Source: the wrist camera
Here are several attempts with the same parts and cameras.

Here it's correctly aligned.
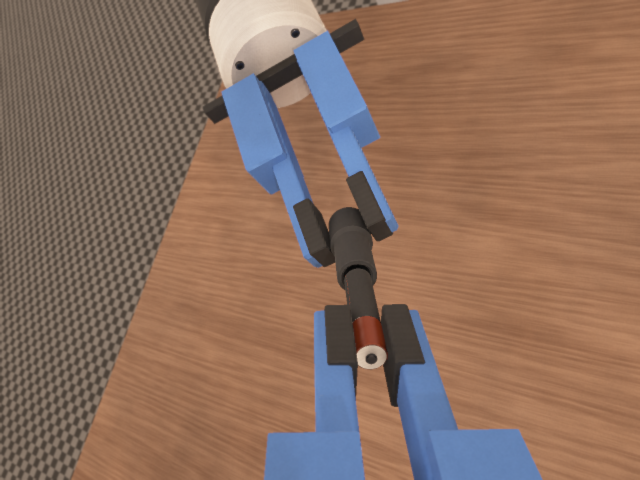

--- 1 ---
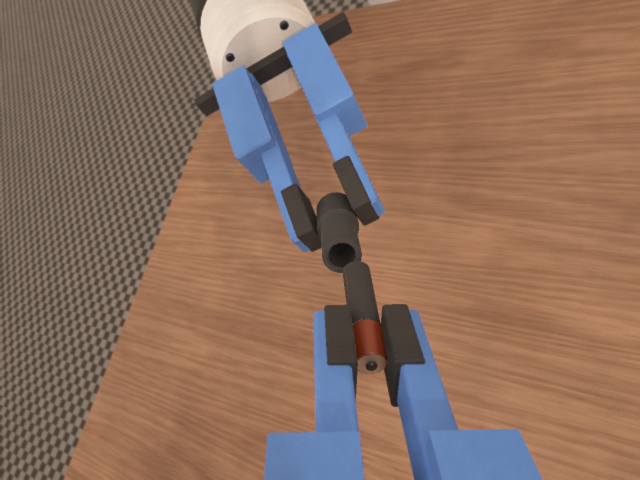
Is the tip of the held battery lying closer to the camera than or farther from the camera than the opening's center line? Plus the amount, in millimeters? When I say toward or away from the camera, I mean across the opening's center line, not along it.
2.7 mm farther

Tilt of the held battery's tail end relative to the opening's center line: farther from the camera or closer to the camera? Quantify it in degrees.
11° farther
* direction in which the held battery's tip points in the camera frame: [-0.05, -0.60, 0.80]
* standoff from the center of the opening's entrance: 8.1 mm

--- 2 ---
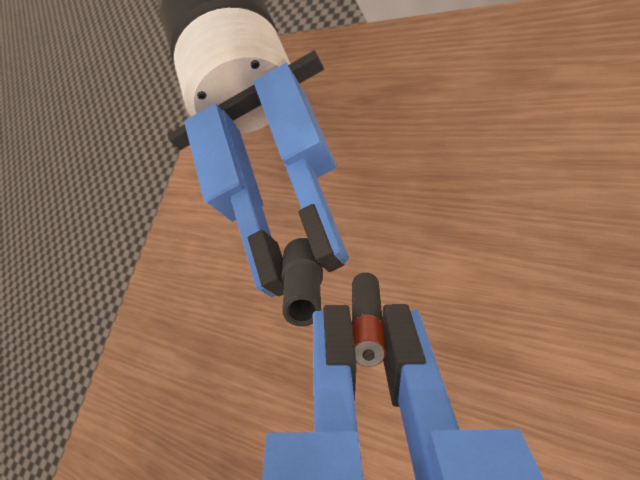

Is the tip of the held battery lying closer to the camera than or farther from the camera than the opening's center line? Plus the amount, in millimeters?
11.3 mm closer

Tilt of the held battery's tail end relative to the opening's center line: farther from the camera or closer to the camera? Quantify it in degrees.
5° closer
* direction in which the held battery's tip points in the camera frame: [0.07, -0.40, 0.91]
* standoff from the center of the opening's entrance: 0.7 mm

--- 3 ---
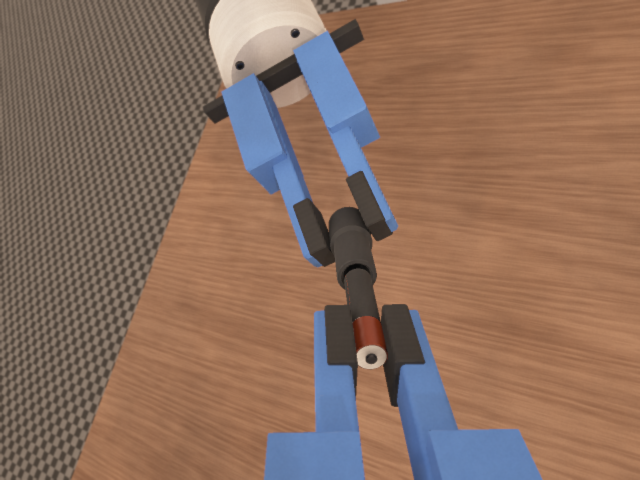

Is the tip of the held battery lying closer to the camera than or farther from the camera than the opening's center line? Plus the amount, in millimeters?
0.2 mm closer

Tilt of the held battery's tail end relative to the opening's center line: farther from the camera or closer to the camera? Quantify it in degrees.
0°
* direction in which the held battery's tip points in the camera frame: [-0.02, -0.47, 0.88]
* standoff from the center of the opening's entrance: 2.3 mm

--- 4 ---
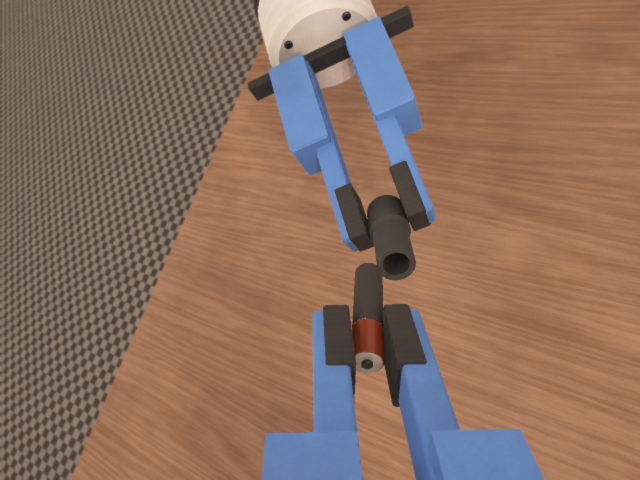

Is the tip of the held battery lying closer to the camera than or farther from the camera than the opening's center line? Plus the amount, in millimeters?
5.8 mm closer

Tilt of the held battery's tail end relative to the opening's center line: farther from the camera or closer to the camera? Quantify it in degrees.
3° farther
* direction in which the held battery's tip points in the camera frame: [0.10, -0.57, 0.81]
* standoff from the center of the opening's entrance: 10.8 mm

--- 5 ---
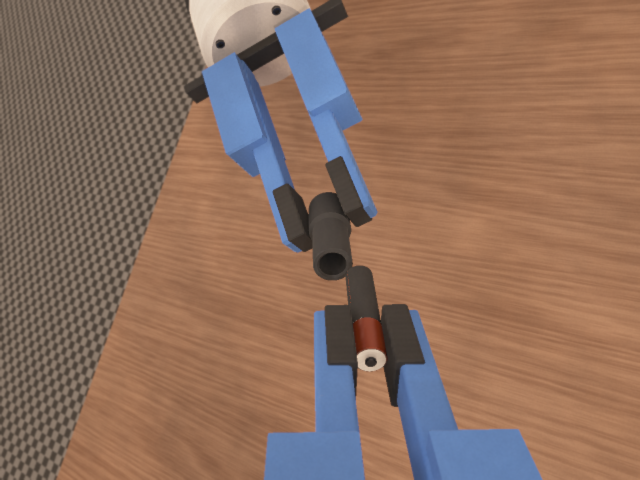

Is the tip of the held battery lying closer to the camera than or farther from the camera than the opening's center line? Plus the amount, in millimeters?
2.4 mm farther

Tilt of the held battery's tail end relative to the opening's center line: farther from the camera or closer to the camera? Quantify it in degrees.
0°
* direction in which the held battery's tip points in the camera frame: [-0.01, -0.52, 0.85]
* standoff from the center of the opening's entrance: 5.7 mm

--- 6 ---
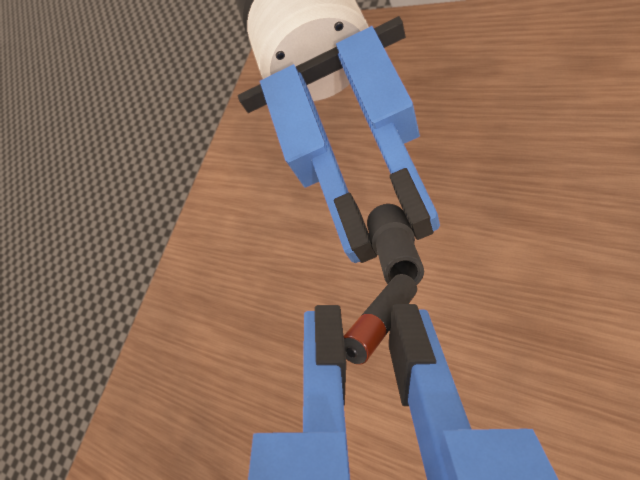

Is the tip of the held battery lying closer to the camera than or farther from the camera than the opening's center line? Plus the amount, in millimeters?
2.3 mm farther

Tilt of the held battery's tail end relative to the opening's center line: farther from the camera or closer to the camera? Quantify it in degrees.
13° closer
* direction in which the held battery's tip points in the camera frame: [0.50, -0.38, 0.78]
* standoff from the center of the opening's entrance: 4.6 mm

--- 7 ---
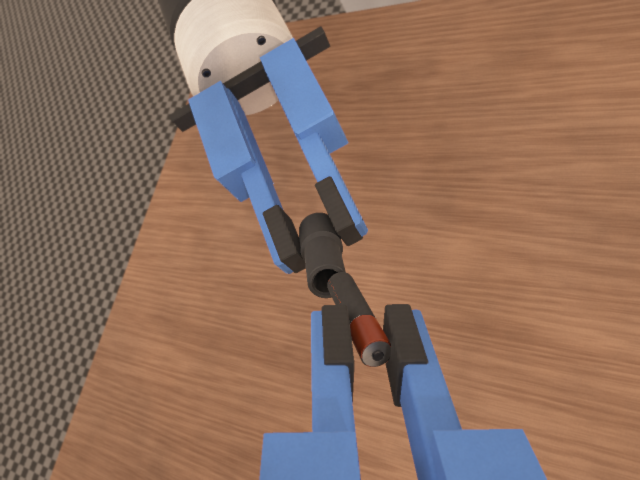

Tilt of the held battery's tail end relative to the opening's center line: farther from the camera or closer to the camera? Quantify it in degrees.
1° closer
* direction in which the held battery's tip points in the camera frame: [-0.22, -0.41, 0.89]
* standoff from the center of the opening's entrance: 2.0 mm
